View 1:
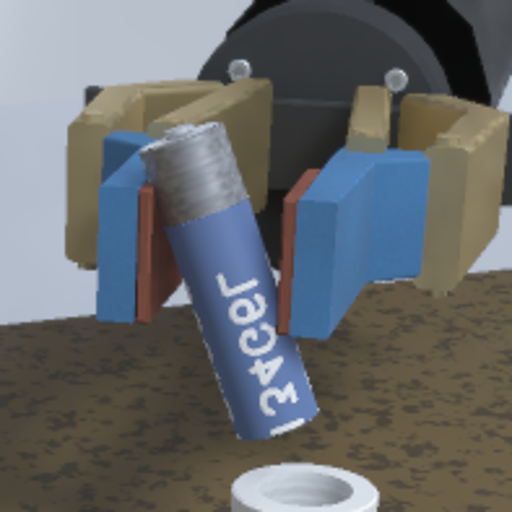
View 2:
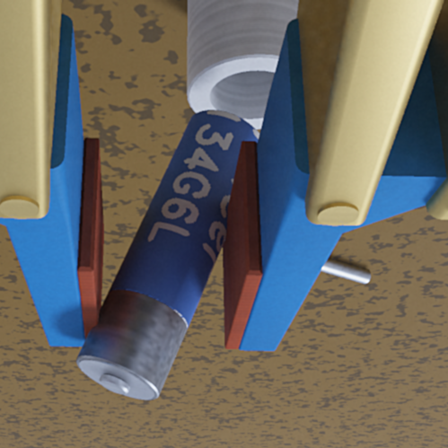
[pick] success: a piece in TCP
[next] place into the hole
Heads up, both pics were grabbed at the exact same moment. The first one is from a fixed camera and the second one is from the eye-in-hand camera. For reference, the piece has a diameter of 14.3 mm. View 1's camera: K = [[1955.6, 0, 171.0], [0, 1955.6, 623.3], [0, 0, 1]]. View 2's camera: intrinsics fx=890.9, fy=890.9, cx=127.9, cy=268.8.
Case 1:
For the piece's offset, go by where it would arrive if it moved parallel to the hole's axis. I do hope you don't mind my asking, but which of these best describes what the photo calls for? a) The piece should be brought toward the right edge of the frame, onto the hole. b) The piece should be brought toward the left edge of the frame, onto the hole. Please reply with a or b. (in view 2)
a
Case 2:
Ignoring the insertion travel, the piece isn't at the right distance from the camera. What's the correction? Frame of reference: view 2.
Move it farther from the camera.
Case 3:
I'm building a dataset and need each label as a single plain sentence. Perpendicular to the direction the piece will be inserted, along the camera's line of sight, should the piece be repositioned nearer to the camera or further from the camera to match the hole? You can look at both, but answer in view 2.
It should be repositioned further from the camera.
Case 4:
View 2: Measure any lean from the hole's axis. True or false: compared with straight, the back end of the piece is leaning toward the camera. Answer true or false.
true
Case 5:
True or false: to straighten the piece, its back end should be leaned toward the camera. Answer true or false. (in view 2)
false
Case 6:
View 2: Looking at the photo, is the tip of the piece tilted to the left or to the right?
To the right.
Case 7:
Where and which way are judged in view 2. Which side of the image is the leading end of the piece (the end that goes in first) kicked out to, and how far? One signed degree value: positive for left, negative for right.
-21°
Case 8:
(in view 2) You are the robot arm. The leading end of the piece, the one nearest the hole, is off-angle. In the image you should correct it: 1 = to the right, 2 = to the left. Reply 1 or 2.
2
